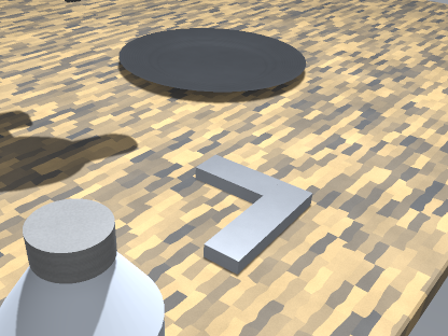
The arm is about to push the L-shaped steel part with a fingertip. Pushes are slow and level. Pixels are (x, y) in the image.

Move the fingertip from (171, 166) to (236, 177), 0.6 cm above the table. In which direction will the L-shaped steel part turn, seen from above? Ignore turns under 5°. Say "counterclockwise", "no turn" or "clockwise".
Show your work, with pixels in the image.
In the image, it goes mostly right.
The center of mass is at (251, 204).
The push's line passes above the center of mass.
Pushing right, above the center of mass, turns it clockwise.
Answer: clockwise
